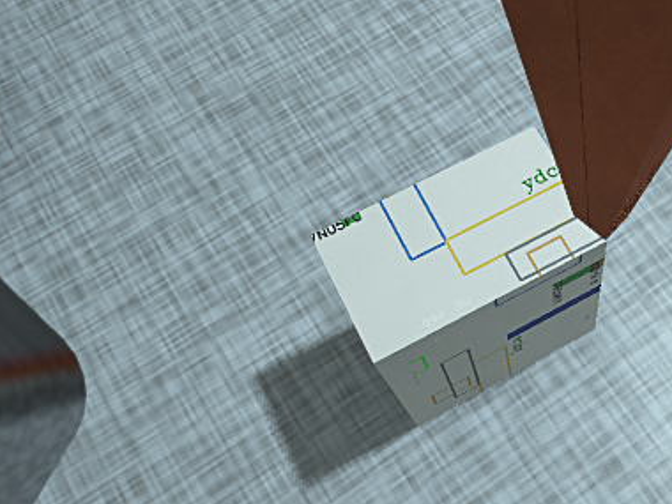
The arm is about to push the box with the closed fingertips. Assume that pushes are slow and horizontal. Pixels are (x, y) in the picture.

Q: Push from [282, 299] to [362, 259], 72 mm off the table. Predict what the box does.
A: It slides, and turns clockwise by about 5° (seen from above).

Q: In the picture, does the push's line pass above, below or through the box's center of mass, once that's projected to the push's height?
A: Above it

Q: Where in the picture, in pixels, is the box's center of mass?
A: [471, 288]
